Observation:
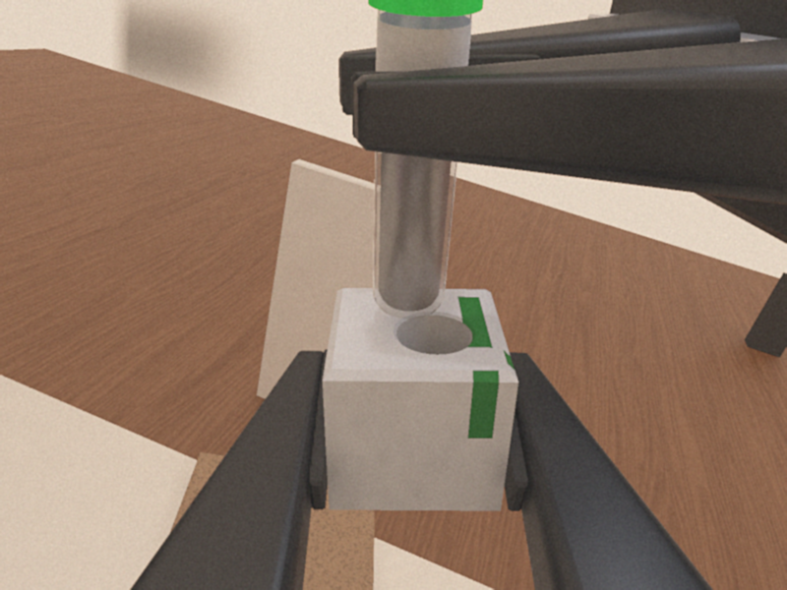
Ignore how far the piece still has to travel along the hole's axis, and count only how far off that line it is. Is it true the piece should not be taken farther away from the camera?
Yes

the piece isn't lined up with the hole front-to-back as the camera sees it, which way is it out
back, away from the camera

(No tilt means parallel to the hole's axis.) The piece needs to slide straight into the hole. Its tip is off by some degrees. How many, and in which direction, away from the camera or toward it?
7 degrees, away from the camera.

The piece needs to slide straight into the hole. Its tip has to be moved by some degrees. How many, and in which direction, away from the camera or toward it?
7 degrees, toward the camera.

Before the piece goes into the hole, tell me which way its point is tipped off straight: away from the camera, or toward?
Away

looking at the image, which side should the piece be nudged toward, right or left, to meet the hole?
right

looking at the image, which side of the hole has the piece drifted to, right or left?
left
